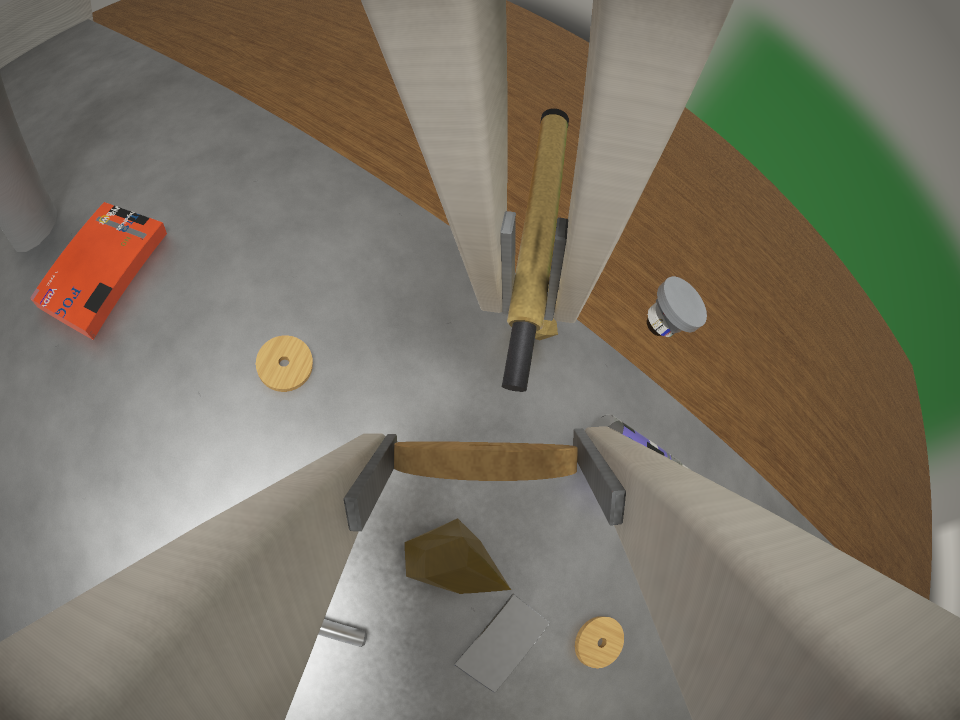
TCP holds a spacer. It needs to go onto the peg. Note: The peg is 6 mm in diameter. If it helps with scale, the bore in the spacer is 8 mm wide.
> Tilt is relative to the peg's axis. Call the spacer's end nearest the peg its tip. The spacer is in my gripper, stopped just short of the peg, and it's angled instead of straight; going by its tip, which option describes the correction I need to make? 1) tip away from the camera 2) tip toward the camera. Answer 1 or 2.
1

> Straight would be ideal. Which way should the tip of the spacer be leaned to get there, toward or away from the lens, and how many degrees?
Away from the lens, 7°

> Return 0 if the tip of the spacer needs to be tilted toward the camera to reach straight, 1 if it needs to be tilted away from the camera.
1

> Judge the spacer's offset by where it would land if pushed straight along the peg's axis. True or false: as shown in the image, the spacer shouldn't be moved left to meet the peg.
True

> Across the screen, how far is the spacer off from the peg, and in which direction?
4 mm to the left

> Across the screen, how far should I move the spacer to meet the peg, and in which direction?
4 mm to the right

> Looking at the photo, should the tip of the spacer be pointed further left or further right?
It should be pointed further right.

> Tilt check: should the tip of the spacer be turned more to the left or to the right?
right
